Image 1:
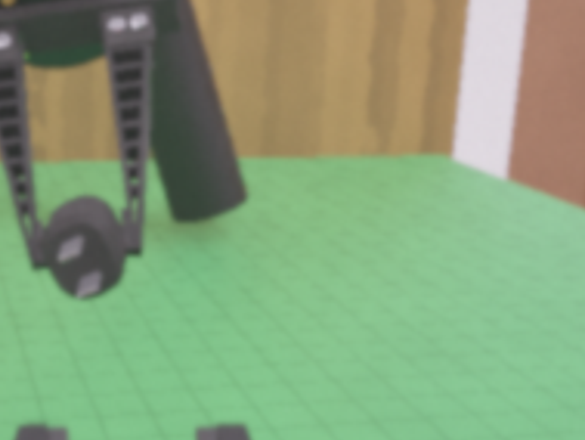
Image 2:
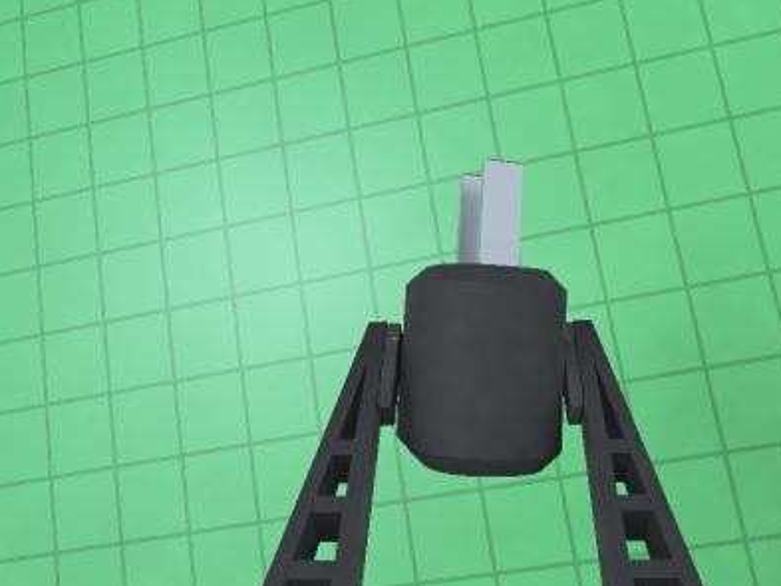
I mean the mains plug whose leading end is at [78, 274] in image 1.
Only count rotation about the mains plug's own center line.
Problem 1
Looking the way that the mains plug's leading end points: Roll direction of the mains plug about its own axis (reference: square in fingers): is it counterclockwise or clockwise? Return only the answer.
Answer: Clockwise
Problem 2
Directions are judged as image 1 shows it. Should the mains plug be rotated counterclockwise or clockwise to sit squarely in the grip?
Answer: Clockwise
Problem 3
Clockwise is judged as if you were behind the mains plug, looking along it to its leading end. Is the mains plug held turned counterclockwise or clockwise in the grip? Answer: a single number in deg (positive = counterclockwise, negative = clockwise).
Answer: -17
